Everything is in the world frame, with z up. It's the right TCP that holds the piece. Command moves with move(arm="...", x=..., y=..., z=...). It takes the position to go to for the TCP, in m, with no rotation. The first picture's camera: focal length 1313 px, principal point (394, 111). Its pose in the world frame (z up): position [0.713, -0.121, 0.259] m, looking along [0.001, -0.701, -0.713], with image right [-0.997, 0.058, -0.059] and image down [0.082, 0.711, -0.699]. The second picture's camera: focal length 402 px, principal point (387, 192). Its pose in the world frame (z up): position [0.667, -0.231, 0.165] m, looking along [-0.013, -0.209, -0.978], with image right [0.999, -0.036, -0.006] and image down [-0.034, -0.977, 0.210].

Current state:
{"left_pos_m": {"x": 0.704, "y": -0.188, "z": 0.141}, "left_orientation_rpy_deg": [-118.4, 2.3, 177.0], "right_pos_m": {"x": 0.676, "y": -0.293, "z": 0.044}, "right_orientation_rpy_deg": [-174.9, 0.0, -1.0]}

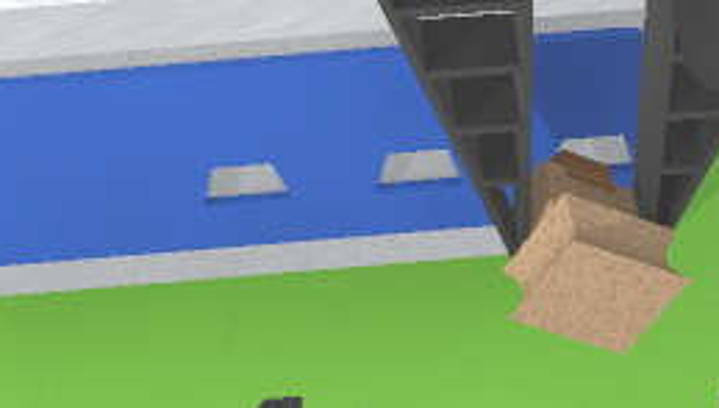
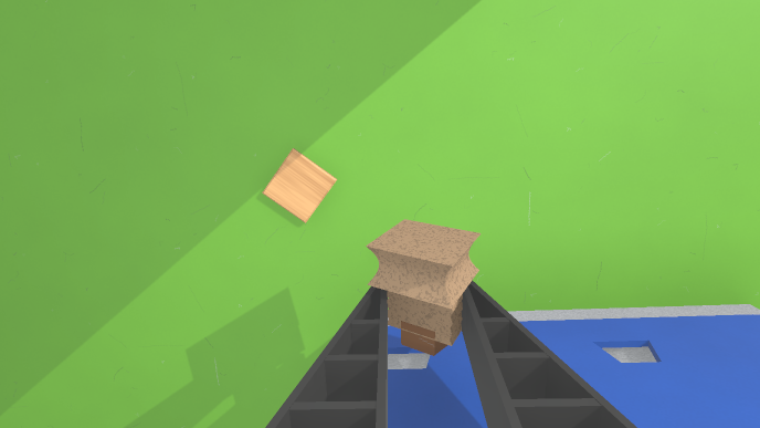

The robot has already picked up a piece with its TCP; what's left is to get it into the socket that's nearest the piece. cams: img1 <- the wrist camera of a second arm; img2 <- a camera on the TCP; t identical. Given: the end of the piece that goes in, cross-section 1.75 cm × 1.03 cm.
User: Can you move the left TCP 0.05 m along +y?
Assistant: move(arm="left", x=0.704, y=-0.138, z=0.141)
